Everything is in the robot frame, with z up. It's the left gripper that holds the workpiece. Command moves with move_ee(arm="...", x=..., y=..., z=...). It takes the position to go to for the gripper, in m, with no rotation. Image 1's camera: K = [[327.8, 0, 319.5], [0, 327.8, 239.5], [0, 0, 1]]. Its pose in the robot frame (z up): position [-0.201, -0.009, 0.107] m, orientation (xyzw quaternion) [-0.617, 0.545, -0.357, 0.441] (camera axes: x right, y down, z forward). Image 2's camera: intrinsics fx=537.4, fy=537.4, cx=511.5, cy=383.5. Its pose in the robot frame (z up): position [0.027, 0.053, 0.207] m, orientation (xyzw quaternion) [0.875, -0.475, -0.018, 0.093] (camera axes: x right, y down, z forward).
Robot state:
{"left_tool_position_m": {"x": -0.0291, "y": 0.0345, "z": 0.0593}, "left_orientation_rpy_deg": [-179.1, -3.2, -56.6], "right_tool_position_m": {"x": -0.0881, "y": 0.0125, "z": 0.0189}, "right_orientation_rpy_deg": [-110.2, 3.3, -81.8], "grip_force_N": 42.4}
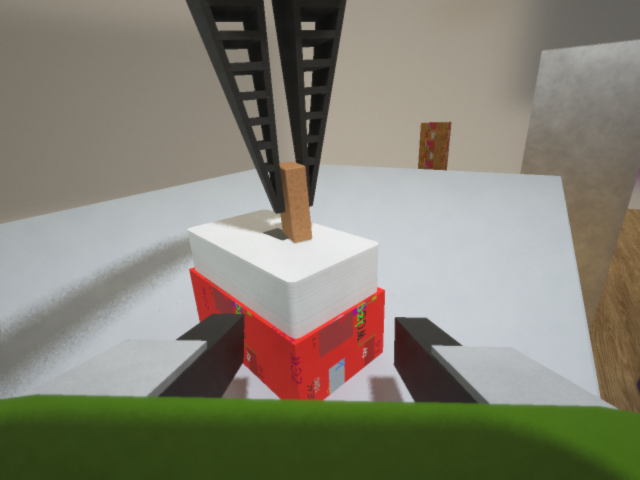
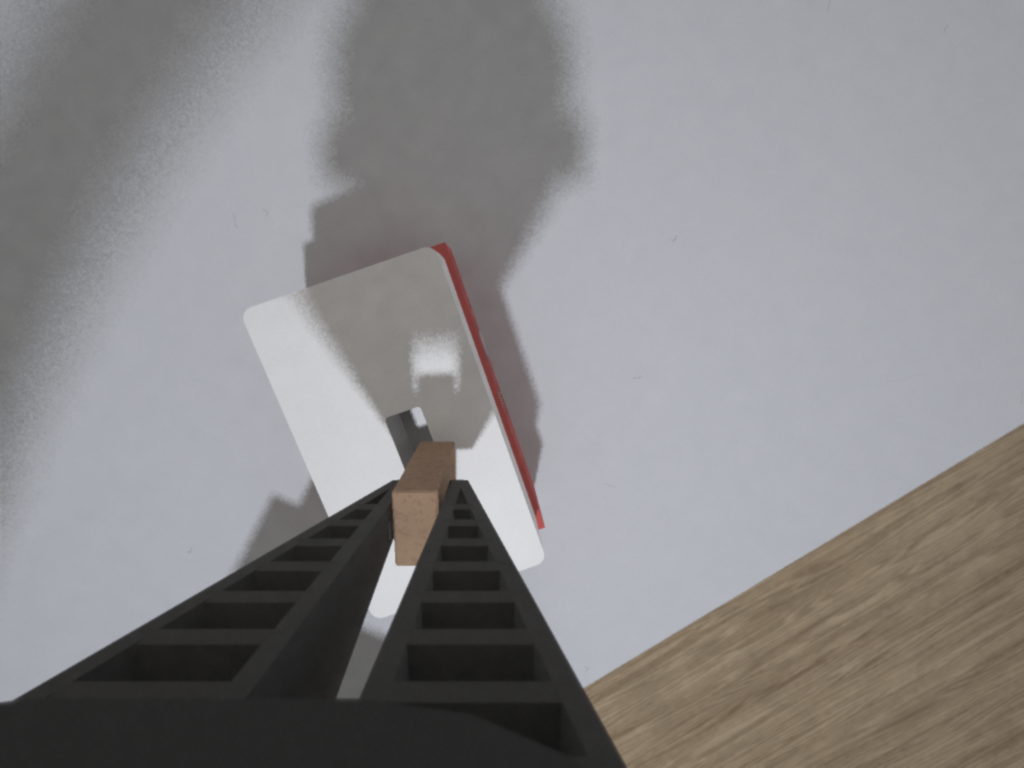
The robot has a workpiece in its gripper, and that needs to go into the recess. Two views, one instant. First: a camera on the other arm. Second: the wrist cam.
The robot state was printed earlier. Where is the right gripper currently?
{"x": -0.0881, "y": 0.0125, "z": 0.0189}
